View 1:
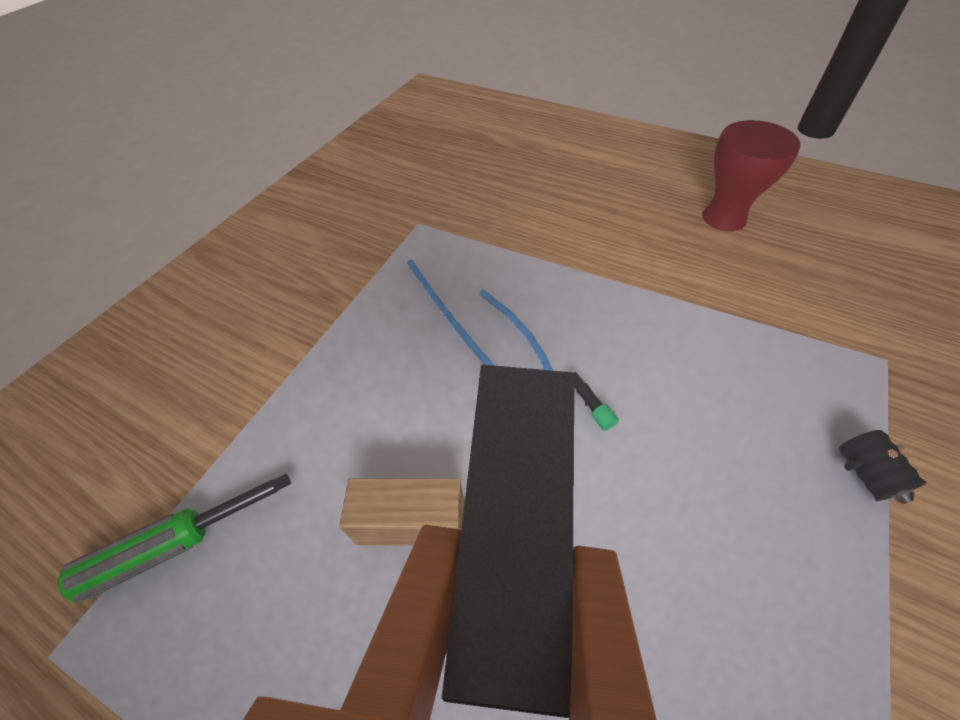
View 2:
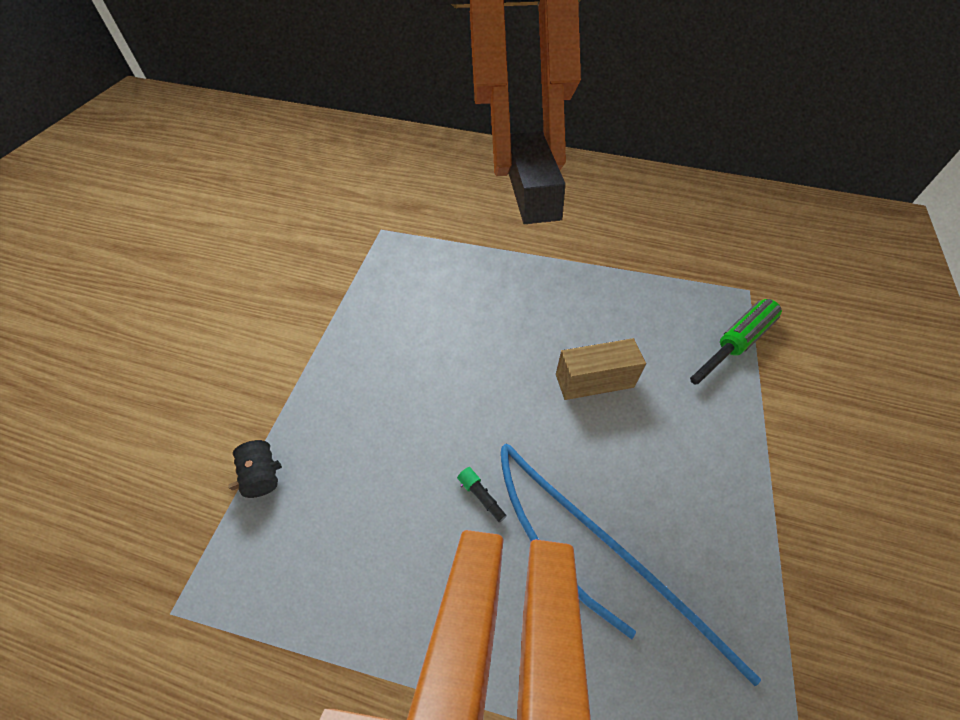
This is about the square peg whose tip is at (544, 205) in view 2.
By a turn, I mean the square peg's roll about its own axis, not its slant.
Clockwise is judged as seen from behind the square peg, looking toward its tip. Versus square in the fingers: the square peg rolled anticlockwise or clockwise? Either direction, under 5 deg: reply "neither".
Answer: neither

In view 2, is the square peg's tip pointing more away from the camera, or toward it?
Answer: toward

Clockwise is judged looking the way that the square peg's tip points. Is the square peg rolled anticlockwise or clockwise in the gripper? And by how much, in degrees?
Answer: clockwise, 2 deg

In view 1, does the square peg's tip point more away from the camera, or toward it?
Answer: away
